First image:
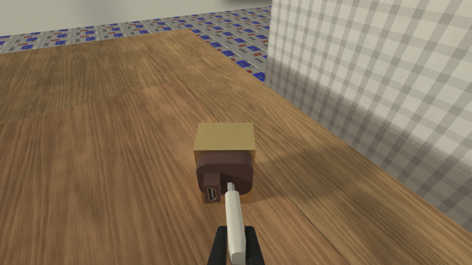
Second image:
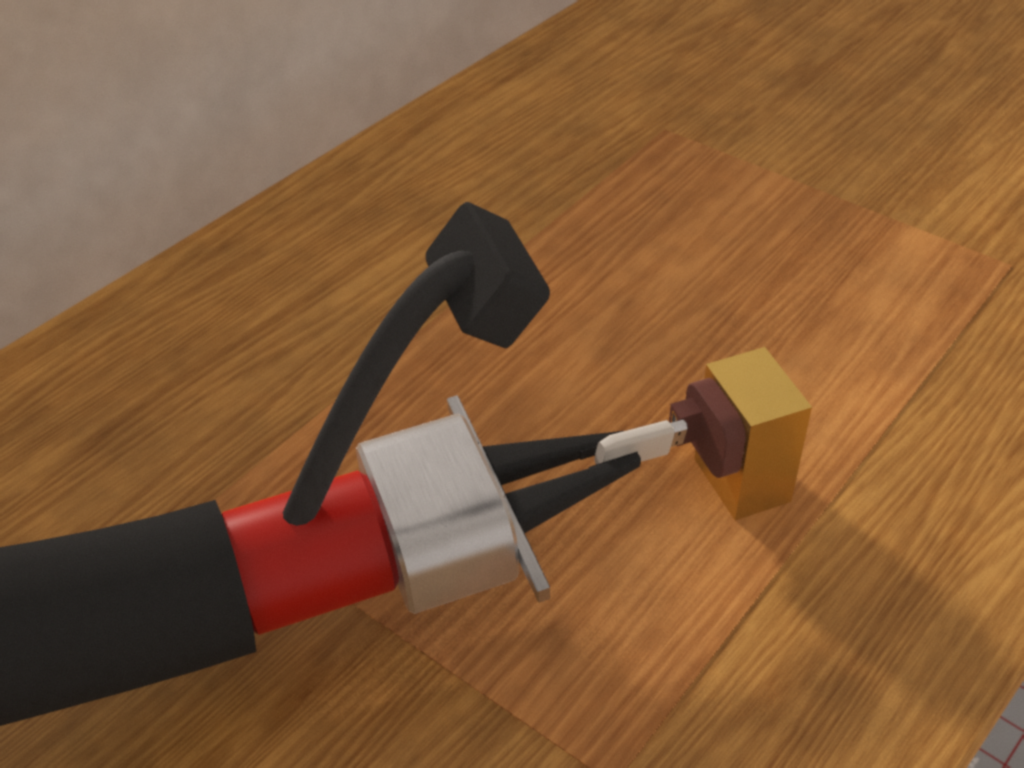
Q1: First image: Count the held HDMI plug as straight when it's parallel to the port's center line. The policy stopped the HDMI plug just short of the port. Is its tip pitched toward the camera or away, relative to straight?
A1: Its tip is pitched away from the camera.
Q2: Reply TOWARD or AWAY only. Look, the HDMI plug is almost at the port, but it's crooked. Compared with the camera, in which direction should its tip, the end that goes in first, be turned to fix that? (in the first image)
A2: TOWARD
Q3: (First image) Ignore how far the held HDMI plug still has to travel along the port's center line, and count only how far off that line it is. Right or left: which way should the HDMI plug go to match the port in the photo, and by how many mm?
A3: Left, 12.8 mm
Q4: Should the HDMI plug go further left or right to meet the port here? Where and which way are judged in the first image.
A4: left
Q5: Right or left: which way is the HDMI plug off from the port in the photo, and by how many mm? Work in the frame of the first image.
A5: Right, 12.8 mm
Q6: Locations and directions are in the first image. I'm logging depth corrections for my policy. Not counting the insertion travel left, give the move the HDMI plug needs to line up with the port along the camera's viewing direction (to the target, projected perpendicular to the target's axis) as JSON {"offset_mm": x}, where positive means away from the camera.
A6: {"offset_mm": 9.8}
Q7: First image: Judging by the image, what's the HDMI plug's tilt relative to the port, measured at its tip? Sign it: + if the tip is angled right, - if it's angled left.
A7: -4°
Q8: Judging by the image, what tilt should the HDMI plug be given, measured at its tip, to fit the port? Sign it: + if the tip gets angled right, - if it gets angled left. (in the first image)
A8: 4°
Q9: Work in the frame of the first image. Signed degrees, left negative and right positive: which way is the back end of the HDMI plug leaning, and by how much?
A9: +4°
